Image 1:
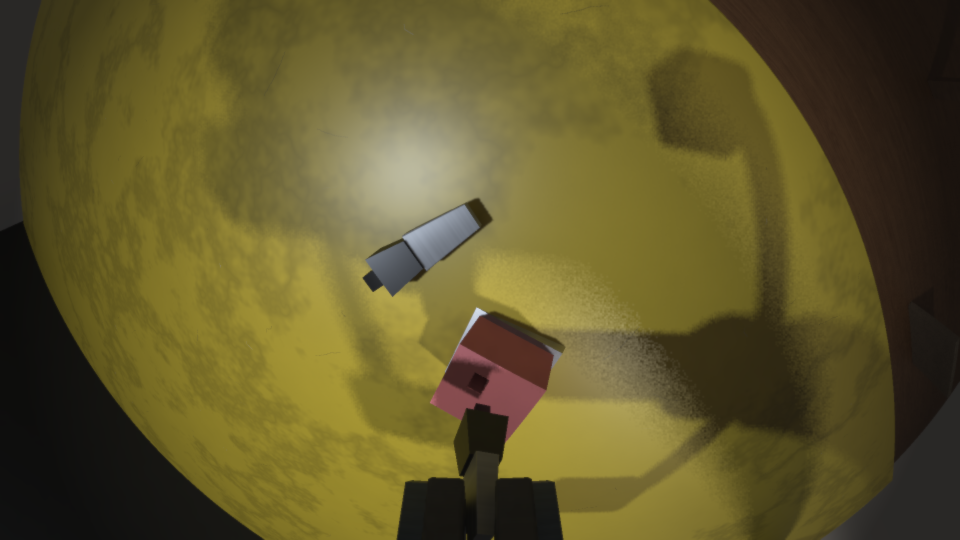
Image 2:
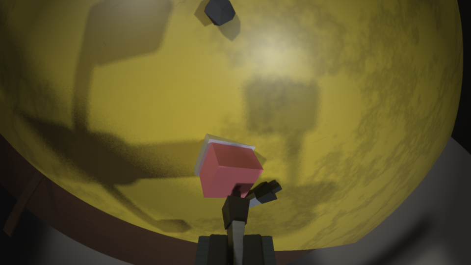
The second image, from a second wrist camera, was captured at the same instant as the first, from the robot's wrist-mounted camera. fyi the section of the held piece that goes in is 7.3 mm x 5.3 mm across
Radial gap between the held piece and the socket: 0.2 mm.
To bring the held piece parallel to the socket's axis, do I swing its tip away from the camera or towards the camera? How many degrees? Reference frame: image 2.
6 degrees towards

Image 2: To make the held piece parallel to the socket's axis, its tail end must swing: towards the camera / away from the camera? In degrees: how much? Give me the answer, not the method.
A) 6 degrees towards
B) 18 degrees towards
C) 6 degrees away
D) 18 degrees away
C

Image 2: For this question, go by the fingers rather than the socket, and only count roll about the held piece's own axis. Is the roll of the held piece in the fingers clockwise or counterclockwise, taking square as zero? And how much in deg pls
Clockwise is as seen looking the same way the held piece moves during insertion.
16 degrees clockwise

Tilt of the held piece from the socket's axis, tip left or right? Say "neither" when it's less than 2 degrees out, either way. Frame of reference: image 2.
Right

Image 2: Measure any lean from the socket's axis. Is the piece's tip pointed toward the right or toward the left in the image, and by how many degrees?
Toward the right, 16°

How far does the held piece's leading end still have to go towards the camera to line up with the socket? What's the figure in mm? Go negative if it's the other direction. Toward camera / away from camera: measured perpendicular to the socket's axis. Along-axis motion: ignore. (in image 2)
-7

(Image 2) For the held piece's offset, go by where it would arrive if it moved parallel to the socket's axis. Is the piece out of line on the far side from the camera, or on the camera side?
On the camera side, 7 mm.

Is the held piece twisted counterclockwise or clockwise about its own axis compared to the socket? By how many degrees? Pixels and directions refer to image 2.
8 degrees counterclockwise

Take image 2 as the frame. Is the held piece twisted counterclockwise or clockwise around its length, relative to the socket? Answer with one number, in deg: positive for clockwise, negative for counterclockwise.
-8
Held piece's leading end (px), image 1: [480, 411]
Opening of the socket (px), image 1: [477, 383]
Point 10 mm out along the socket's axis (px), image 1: [469, 400]
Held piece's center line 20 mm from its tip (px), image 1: [480, 453]
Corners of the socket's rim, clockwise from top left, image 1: [475, 373], [488, 380], [480, 394], [467, 386]
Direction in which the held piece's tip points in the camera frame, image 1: [0.00, -0.34, 0.94]
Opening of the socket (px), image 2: [236, 188]
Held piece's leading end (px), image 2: [235, 193]
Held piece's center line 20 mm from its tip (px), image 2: [235, 218]
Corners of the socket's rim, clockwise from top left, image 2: [235, 185], [241, 185], [237, 192], [231, 191]
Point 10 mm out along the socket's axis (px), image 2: [240, 199]
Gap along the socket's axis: 8 mm
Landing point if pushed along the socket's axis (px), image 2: [232, 184]
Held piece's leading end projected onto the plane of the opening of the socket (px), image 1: [486, 398]
